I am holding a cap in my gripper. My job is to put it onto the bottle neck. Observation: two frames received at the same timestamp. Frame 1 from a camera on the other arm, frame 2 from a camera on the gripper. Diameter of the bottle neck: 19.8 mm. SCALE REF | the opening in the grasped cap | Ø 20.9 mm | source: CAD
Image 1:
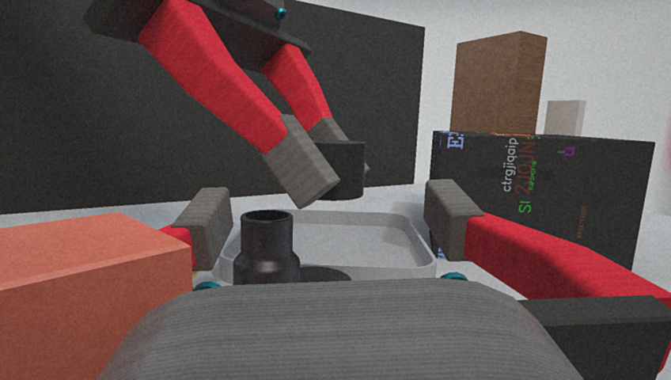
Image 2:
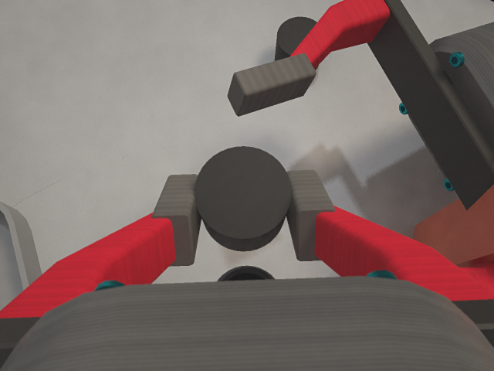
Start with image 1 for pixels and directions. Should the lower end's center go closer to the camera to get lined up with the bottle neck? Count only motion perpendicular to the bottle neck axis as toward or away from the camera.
no
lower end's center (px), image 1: (328, 194)
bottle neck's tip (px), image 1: (266, 215)
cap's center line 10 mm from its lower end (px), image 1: (329, 165)
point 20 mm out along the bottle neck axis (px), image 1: (266, 162)
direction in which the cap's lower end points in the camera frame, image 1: [-0.03, 0.98, 0.19]
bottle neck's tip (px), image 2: (246, 300)
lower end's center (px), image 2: (243, 210)
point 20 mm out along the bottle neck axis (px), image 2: (246, 295)
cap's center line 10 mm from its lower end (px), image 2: (243, 200)
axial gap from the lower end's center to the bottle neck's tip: 1.06 cm
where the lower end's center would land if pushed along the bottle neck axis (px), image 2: (243, 218)
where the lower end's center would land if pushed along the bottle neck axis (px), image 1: (327, 223)
